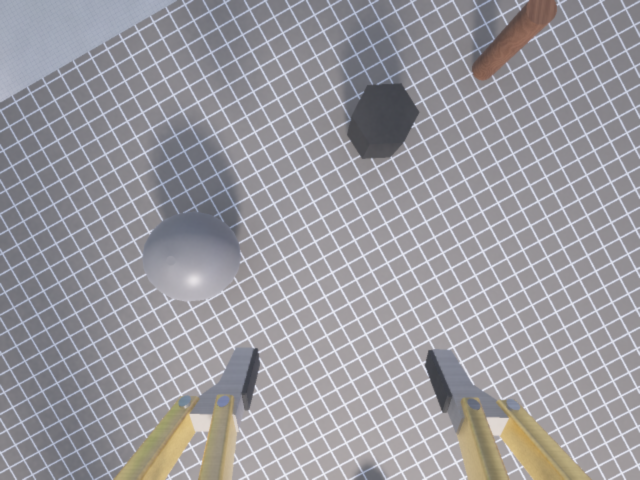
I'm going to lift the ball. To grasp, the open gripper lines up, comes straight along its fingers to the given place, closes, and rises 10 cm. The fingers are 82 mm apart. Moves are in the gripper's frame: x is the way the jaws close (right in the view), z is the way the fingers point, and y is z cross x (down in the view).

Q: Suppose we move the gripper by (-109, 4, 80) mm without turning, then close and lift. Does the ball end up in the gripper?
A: Yes.
